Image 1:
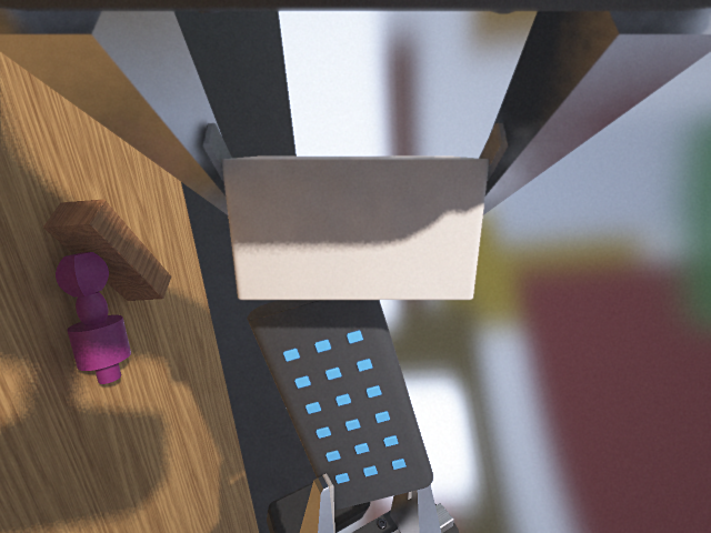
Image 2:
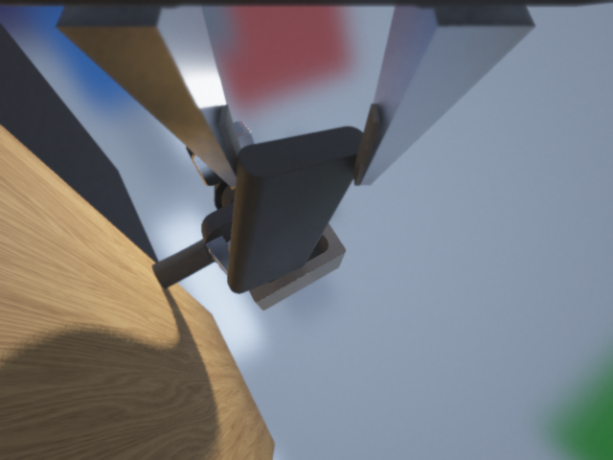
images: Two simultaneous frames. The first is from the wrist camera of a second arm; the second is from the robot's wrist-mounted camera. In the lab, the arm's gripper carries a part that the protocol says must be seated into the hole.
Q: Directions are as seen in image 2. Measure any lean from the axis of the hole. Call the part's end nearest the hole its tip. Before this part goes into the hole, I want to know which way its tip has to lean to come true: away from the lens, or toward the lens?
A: Away from the lens
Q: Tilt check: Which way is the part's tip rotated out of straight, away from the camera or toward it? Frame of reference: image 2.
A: The tip is rotated 6° toward the camera.
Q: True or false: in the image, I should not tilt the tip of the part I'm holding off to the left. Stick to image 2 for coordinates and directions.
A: True
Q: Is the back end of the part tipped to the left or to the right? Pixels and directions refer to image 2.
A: right
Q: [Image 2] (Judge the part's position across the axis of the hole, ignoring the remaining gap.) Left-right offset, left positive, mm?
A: 16 mm
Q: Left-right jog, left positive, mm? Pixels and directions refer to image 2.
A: -16 mm
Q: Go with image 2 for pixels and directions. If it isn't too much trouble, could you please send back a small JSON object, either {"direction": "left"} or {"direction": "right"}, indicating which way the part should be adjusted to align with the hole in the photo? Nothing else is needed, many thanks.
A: {"direction": "right"}
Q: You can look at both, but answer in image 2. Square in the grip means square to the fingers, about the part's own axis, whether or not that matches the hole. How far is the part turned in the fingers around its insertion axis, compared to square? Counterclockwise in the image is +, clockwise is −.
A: 29°
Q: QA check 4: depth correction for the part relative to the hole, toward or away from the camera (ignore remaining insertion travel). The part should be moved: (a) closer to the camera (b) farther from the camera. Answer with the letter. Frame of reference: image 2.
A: b
